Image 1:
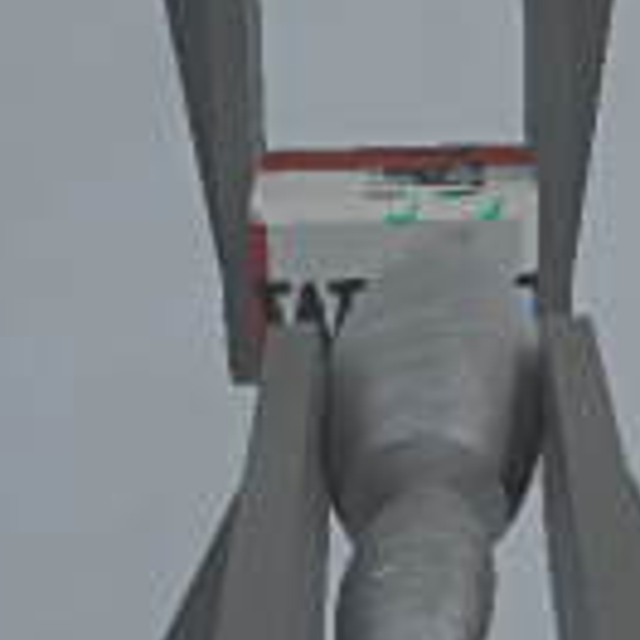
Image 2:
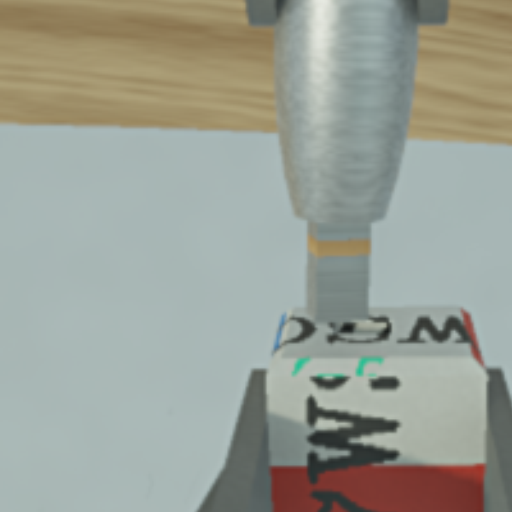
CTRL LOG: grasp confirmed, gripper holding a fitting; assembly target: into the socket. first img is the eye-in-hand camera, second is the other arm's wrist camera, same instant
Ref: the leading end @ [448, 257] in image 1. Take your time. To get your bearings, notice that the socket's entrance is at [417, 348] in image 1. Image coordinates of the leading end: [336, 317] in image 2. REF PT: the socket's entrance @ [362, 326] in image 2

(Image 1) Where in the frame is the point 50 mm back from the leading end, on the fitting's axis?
[421, 530]
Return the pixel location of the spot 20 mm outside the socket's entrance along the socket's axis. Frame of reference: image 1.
[418, 437]
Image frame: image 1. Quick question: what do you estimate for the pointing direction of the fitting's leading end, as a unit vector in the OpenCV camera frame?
[-0.01, -0.28, 0.96]
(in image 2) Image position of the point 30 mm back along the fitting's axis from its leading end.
[347, 19]
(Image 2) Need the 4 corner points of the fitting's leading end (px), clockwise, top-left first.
[305, 314], [356, 311], [367, 321], [315, 324]
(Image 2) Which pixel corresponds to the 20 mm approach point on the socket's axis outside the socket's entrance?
[360, 145]
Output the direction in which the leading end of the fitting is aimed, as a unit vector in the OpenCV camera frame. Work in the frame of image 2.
[-0.05, 0.96, 0.26]
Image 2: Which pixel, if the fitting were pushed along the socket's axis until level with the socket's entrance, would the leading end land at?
[337, 351]
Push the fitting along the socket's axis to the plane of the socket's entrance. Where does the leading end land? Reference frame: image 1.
[447, 245]
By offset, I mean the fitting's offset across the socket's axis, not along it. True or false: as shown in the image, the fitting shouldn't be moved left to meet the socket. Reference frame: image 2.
True
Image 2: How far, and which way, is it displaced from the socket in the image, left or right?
2.7 mm left
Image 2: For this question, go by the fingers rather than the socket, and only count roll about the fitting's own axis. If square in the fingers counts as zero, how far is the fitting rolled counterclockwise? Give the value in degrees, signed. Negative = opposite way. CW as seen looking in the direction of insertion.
18.8
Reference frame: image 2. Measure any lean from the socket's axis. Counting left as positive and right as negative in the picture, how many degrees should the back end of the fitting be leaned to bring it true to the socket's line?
2.6°
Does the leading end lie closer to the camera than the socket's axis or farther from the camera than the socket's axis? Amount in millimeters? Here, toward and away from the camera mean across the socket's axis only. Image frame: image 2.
Closer, 8.1 mm
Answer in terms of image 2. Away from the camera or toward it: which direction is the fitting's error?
Toward the camera.
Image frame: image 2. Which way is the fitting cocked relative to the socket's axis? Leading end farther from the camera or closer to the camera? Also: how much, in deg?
Closer, 1.5°
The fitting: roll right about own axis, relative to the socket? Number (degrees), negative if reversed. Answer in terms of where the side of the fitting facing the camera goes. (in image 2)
18.7
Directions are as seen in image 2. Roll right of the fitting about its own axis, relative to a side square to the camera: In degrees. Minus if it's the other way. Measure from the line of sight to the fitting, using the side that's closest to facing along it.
17.4
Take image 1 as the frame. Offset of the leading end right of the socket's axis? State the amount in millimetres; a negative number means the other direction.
2.6
